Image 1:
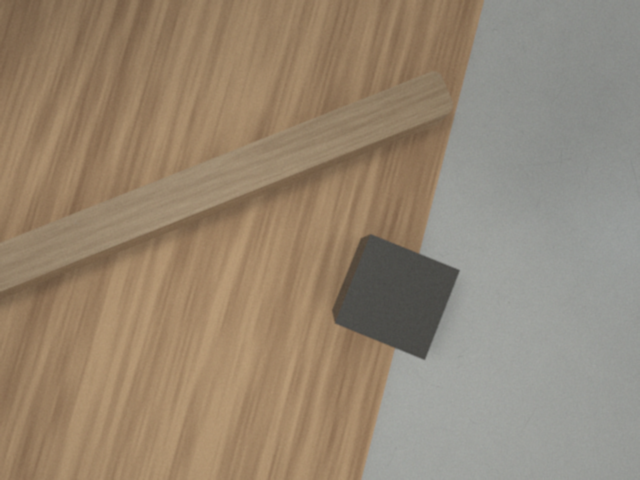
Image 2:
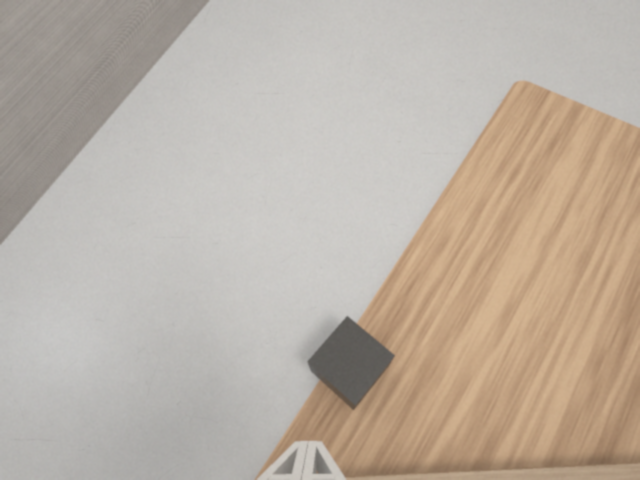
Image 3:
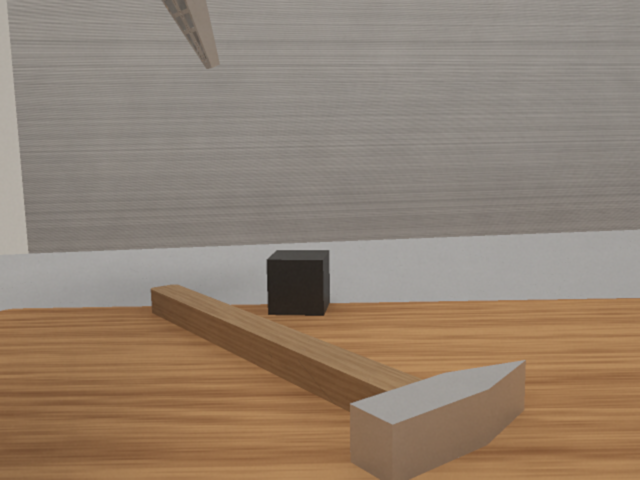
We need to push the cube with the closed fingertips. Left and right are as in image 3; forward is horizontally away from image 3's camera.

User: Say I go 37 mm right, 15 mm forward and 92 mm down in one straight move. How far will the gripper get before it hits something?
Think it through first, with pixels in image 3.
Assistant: Path of the gripper's tip: [213, 66] to [277, 207]
Height above the table: 162 mm to 70 mm
Nothing is in the way.
Answer: All the way
